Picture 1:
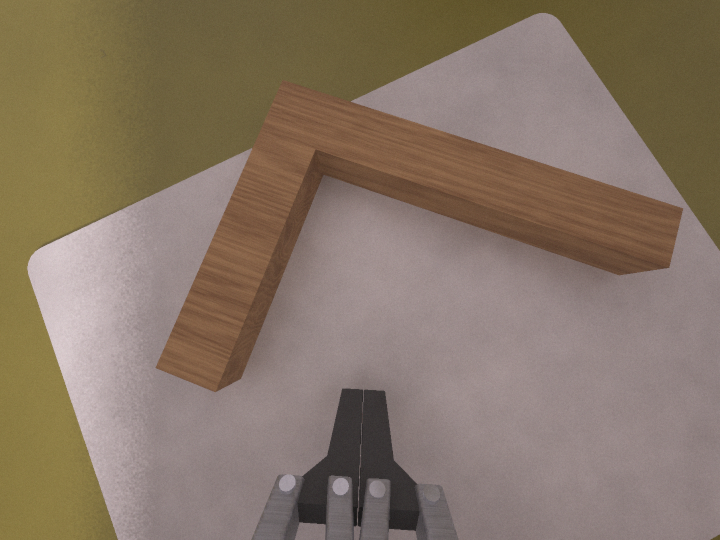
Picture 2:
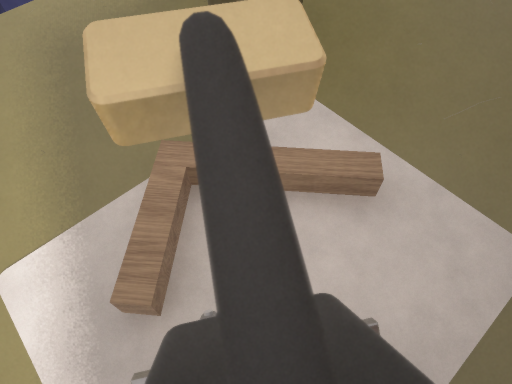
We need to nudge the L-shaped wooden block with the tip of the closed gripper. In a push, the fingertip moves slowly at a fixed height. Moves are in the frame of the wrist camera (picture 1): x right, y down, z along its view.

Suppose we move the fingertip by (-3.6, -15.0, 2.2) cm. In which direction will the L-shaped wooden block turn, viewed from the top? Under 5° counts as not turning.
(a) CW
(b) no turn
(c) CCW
a
